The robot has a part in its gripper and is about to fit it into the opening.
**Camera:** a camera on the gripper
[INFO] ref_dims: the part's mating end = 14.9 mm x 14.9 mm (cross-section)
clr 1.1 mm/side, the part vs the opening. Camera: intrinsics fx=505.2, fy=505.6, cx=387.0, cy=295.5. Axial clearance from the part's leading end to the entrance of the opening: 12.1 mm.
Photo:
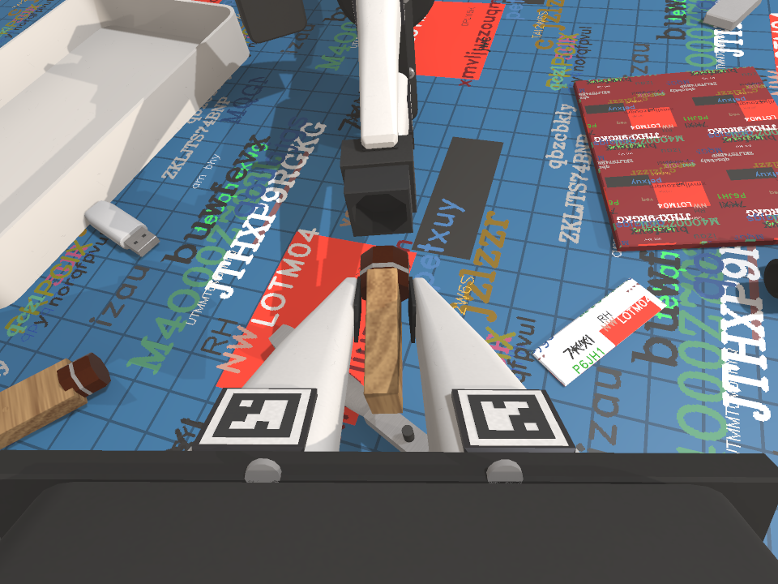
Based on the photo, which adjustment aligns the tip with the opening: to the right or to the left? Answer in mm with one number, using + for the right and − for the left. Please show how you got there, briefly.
Tip at (385, 258), opening at (379, 214)
Gap along the axis ≈ 12.1 mm
Pushed straight in, it lands at (385, 230)
Its miss has a component of 5.6 px to the right
Scale that way ≈ 3.06 px/mm
Offset = 5.6 / 3.06 = 1.8 mm
Answer: -1.8
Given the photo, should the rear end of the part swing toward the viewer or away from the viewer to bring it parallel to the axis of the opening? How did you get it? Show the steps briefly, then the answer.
Tip at (385, 258)
30 mm back along its center line: (384, 345)
If it were straight, that would be at (384, 339)
The difference has a component of 6.7 px away from the viewer
At about 1.76 px/mm, that's 6.7 / 1.76 = 3.8 mm
Its rear end leans asin(3.8 / 30) = 7° that way, so its tip points toward the viewer
Answer: Toward
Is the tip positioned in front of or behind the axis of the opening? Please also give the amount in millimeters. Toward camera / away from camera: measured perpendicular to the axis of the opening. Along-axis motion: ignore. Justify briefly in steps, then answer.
Tip at (385, 258), opening at (379, 214)
Gap along the axis ≈ 12.1 mm
Pushed straight in, it lands at (385, 230)
Its miss has a component of 15.6 px away from the viewer
Scale that way ≈ 2.14 px/mm
Offset = 15.6 / 2.14 = 7.3 mm
Answer: 7.3 mm behind
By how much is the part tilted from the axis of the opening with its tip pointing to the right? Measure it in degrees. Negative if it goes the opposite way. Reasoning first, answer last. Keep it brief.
Tip at (385, 258)
30 mm back along its center line: (384, 345)
If it were straight, that would be at (384, 339)
The difference has a component of 0.0 px to the right
At about 3.48 px/mm, that's 0.0 / 3.48 = 0.0 mm
Its rear end leans asin(0.0 / 30) = 0° that way
Answer: 0
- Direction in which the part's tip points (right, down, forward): [0.00, -0.88, 0.47]
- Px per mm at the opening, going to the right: 3.1
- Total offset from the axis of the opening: 7.5 mm
